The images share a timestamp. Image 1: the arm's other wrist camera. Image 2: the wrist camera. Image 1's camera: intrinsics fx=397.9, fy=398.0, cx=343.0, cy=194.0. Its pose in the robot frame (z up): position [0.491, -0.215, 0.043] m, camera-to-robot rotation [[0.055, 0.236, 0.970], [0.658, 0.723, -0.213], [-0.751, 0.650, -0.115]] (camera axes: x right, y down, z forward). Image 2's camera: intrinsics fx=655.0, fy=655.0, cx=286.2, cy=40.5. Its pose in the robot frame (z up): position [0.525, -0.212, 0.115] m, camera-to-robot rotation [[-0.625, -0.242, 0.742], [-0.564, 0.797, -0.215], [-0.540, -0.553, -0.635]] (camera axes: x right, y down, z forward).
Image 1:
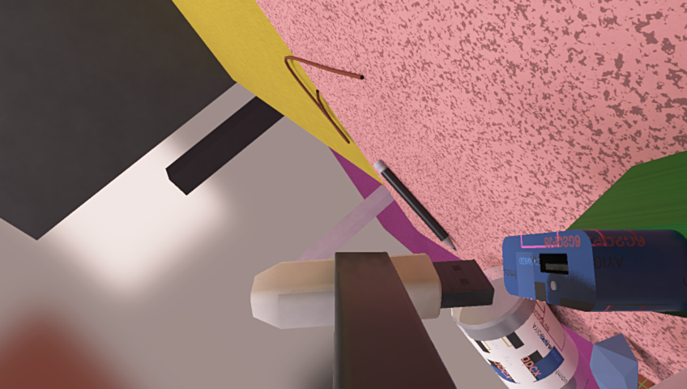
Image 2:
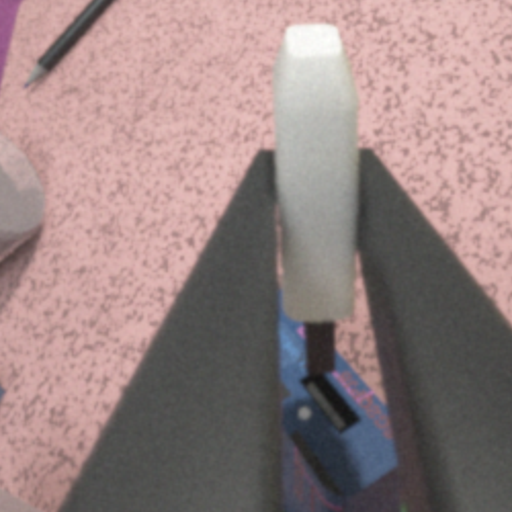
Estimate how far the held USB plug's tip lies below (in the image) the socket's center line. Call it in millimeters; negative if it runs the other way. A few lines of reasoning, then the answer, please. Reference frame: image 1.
Tip at (483, 281), socket at (552, 263)
Gap along the axis ≈ 17.4 mm
Pushed straight in, it lands at (557, 280)
Its miss has a component of 17.4 px down in the image
Scale that way ≈ 4.34 px/mm
Offset = 17.4 / 4.34 = 4.0 mm
Final answer: 4.0
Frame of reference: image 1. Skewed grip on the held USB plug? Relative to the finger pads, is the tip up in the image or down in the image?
Up
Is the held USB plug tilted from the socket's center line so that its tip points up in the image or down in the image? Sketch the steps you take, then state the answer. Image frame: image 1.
Tip at (483, 281)
50 mm back along its center line: (267, 295)
If it were straight, that would be at (267, 282)
The difference has a component of 12.8 px down in the image
At about 4.5 px/mm, that's 12.8 / 4.5 = 2.8 mm
Its back end leans asin(2.8 / 50) = 3° that way, so its tip points up in the image
Final answer: Up
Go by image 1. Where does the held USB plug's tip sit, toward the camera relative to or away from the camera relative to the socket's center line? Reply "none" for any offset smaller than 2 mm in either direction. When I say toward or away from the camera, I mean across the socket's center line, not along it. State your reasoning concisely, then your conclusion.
Image 1: tip at (483, 281), socket at (552, 263)
Image 2: tip at (318, 341), socket at (329, 399)
Let g be the gap along the axis, d the offset away from image 1's camera, and s the offset downward in image 1
s ≈ 4.0 mm
In image 1 it looks 14.6 mm out along the axis: 0.88 g + 0.48 d - 0.01 s = 14.6
In image 2 it looks -2.2 mm across the axis (right is positive): -0.67 d - 0.74 s = -2.2
Solving: g = 17.3 mm, d = -1.1 mm
Final answer: none
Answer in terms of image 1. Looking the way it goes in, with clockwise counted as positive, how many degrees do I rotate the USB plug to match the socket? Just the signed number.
-32
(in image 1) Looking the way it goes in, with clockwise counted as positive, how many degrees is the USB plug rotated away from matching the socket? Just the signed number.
+32
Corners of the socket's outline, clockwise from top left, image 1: (538, 253), (567, 253), (568, 275), (540, 272)
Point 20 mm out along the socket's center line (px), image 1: (469, 263)
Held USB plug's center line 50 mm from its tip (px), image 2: (313, 60)
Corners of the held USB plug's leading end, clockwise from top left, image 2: (302, 311), (329, 310), (335, 374), (305, 375)
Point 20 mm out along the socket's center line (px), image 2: (333, 312)
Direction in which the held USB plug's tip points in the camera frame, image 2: [0.03, 0.90, 0.43]
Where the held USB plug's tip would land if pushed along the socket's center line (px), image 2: (314, 416)
